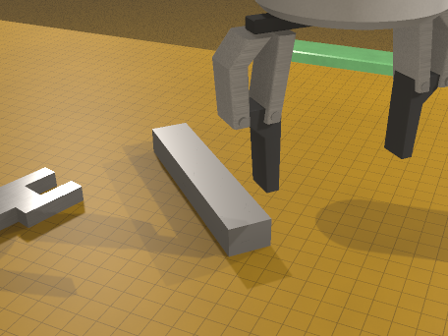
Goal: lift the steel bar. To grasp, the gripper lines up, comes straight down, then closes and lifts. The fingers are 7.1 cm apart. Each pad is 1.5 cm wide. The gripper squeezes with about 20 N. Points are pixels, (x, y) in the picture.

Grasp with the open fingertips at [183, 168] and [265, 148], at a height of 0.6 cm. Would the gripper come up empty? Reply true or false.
true
